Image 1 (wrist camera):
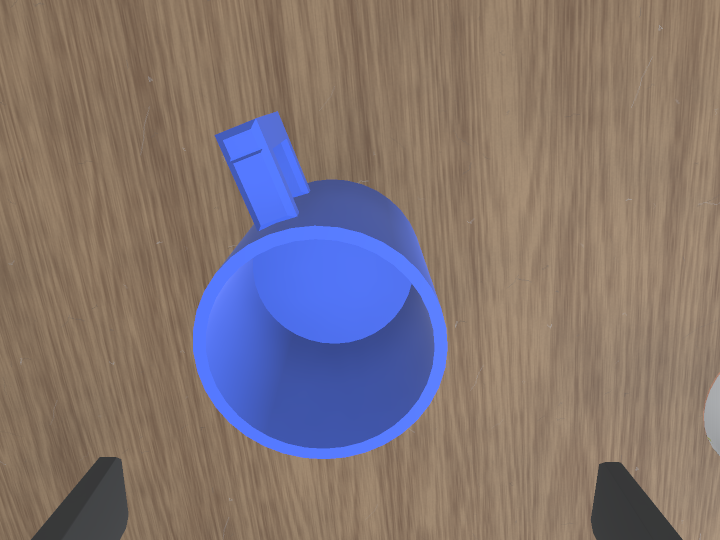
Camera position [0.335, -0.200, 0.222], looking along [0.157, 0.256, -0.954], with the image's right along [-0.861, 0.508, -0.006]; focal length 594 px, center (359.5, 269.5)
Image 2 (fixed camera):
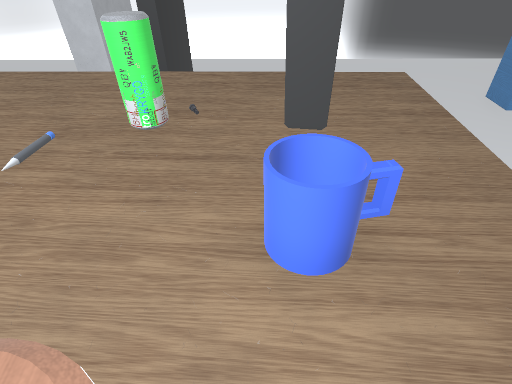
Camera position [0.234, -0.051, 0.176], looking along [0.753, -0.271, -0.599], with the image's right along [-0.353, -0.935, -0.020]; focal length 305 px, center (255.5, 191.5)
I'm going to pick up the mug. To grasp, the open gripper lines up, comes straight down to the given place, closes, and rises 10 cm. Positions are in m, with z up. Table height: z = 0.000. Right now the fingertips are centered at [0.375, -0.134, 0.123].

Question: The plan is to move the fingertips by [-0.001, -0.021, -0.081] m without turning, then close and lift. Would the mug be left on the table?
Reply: No

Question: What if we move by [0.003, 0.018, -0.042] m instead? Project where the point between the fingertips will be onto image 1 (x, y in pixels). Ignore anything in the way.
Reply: [384, 443]

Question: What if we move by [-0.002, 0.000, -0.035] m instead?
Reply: [366, 397]

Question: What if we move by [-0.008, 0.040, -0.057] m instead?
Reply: [451, 451]

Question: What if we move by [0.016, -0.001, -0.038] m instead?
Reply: [307, 419]
